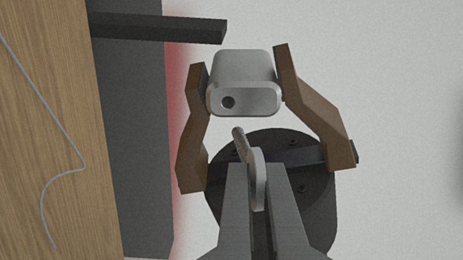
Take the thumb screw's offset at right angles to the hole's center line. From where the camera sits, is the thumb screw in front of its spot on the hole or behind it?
behind

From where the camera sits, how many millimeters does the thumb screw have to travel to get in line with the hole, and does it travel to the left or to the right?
3.9 mm, to the left

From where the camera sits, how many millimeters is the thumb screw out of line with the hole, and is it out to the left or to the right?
3.9 mm, to the right

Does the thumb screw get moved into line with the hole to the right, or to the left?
left

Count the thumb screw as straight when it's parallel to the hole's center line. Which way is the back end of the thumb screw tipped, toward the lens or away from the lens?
Toward the lens

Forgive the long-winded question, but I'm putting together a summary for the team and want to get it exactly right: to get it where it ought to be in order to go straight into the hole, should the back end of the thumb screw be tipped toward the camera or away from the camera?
Away

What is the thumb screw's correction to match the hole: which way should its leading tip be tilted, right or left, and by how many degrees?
Right, 10 degrees

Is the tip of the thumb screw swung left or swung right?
It's swung left.
